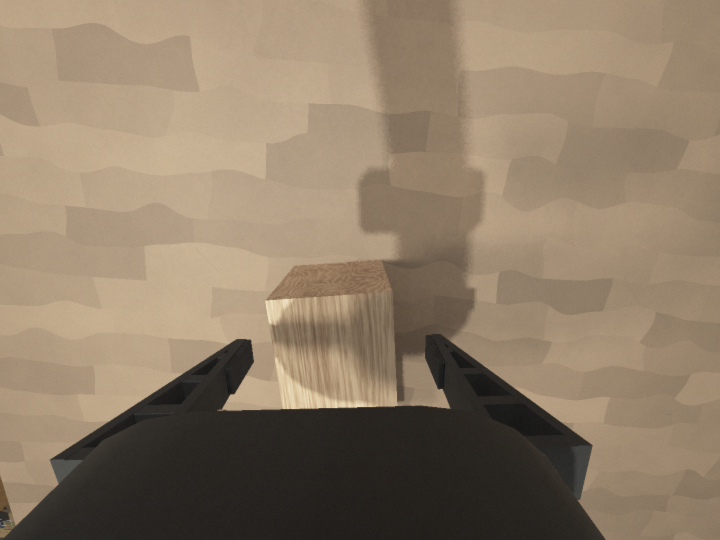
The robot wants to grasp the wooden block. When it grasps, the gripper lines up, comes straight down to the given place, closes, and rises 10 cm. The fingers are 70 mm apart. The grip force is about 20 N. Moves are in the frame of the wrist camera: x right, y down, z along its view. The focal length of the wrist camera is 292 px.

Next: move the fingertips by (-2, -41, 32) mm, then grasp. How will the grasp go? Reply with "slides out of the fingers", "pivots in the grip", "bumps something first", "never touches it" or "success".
never touches it

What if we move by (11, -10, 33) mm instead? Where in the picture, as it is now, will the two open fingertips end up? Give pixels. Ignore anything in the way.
(296, 314) and (431, 311)

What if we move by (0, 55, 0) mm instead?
(254, 486) and (426, 481)

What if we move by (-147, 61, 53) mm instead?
(37, 429) and (156, 426)

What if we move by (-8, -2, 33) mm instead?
(260, 328) and (395, 325)

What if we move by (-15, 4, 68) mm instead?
(268, 327) and (378, 325)

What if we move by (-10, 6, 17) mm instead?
(245, 352) and (395, 348)

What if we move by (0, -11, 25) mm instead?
(271, 314) and (413, 310)
